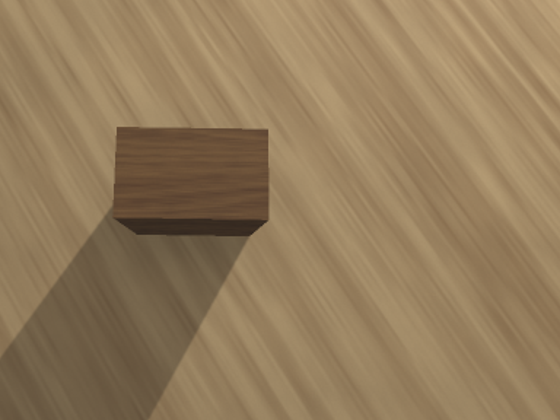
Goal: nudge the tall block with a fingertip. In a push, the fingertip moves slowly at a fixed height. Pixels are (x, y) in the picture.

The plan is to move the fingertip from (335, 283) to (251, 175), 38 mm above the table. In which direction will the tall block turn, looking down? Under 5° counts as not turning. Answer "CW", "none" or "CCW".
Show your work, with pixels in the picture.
In the picture, it goes mostly up.
The center of mass is at (193, 189).
The push's line passes right of the center of mass.
Pushing up, right of the center of mass, turns it counterclockwise.
Answer: CCW
